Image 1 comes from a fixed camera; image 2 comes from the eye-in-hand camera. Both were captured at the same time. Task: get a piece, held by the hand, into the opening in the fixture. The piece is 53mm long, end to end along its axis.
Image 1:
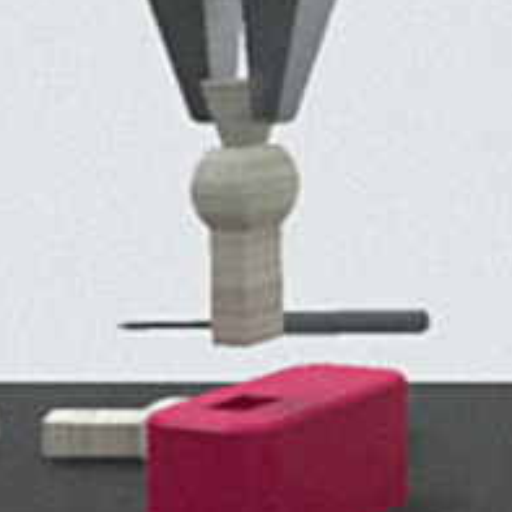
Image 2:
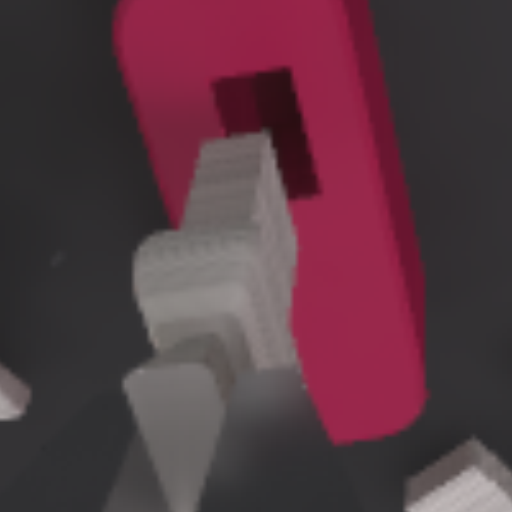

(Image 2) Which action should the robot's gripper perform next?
It's lined up and straight, so slide it straight in.

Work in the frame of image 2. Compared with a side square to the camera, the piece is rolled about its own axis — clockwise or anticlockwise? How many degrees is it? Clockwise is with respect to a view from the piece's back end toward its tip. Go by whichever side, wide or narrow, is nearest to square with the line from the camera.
Anticlockwise, 24°
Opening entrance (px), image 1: (244,402)
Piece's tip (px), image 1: (247,341)
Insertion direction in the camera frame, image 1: [0.01, 0.99, 0.17]
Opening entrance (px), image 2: (266,140)
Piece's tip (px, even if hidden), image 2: (252,192)
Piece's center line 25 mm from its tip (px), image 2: (230,305)
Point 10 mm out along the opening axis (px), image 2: (260,178)
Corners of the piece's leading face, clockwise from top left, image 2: (206,141), (267,130), (296,240), (238,249)
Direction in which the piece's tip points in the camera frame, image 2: [0.04, -0.64, 0.77]
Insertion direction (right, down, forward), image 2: [0.03, -0.64, 0.77]
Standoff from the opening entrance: 13 mm
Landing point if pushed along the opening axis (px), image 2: (261,143)
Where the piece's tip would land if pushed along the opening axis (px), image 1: (248,402)

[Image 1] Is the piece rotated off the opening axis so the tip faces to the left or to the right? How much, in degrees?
0°

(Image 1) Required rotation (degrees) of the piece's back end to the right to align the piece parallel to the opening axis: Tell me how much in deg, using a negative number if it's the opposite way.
0
